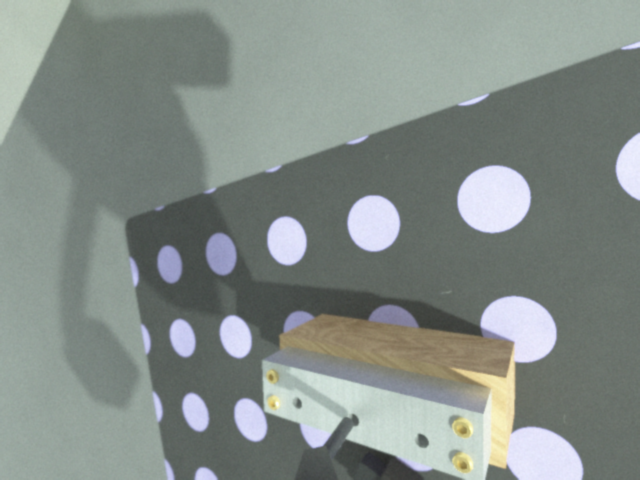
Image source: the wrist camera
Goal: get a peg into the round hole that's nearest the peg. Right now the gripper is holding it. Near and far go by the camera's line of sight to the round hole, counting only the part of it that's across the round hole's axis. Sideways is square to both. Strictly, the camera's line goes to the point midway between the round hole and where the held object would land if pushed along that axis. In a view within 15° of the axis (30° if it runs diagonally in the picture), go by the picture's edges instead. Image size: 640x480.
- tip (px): (347, 422)
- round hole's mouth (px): (353, 420)
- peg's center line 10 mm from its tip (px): (336, 439)
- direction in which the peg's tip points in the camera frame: [0.43, -0.07, 0.90]
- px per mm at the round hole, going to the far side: 2.3
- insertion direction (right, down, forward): [0.52, -0.08, 0.85]

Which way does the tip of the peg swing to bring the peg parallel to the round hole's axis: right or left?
right

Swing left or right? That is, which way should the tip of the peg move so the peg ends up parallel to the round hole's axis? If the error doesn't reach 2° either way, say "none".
right

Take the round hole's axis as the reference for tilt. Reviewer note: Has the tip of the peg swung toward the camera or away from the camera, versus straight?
The tip has swung 4.6° away from the camera.

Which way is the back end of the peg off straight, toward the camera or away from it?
Toward the camera, by 4.6°.

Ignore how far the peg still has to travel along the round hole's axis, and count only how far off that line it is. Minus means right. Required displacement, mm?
-1 mm

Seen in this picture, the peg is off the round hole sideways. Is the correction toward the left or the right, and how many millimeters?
Toward the right, 1 mm
